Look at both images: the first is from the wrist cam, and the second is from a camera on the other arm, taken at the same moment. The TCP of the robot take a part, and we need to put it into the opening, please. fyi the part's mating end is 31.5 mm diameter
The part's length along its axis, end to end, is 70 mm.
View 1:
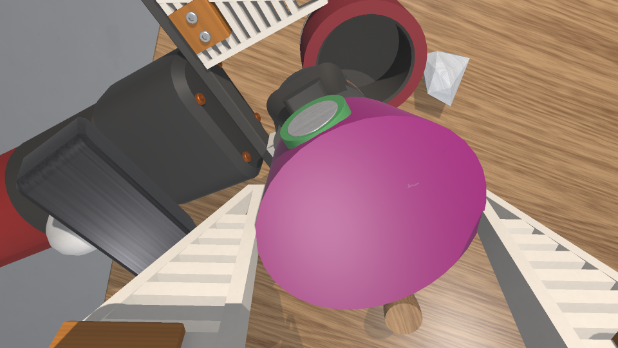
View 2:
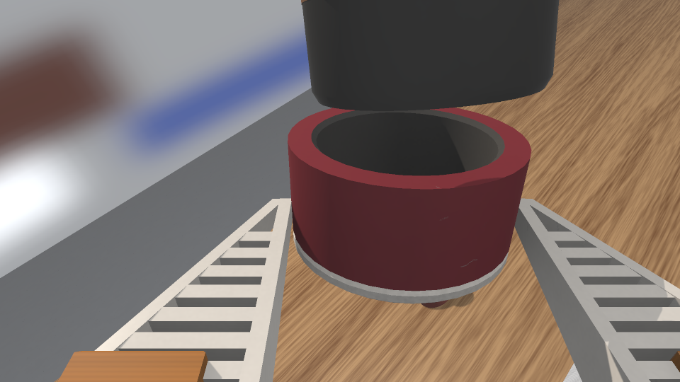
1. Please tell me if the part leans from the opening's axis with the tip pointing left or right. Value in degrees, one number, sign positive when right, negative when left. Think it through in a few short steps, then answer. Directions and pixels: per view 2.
Tip at (425, 90)
10 mm back along its center line: (424, 12)
If it were straight, that would be at (433, 12)
The difference has a component of 8.9 px left
At about 7.88 px/mm, that's 8.9 / 7.88 = 1.1 mm
Its tail end leans asin(1.1 / 10) = 6° that way, so its tip points right
Answer: 6
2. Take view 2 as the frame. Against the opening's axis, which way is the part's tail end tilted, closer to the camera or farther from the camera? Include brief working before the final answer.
Tip at (425, 90)
10 mm back along its center line: (424, 12)
If it were straight, that would be at (433, 12)
The difference has a component of 0.9 px farther from the camera
At about 0.73 px/mm, that's 0.9 / 0.73 = 1.2 mm
Its tail end leans asin(1.2 / 10) = 7° that way, so its tip points closer to the camera
Answer: farther
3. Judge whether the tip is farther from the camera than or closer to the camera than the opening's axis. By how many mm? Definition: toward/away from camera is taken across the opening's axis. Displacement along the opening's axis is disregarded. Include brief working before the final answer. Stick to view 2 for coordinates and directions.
View 2: tip at (425, 90), opening at (405, 134)
View 1: tip at (315, 108), opening at (365, 66)
Let g be the gap along the axis, d the offset away from view 2's camera, and s the offset to the right in view 2
s ≈ 2.7 mm
In view 2 it looks 6.2 mm out along the axis: 0.94 g + 0.34 d - 0.01 s = 6.2
In view 1 it looks -22.1 mm across the axis (right is positive): 0.98 d - 0.2 s = -22.1
Solving: g = 14.6 mm, d = -22.0 mm
Answer: closer, 22.0 mm
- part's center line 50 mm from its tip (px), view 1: (350, 178)
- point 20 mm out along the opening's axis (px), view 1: (376, 89)
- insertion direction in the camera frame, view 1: [-0.08, -0.62, 0.78]
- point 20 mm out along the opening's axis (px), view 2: (413, 29)
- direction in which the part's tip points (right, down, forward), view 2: [0.09, 0.94, 0.34]
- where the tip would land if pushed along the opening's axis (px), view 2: (416, 184)
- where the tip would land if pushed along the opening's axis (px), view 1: (312, 90)
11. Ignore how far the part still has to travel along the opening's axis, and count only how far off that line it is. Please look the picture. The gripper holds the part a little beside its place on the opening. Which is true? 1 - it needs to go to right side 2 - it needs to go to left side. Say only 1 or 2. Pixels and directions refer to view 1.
1
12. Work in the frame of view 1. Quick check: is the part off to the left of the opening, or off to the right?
It's off to the left.
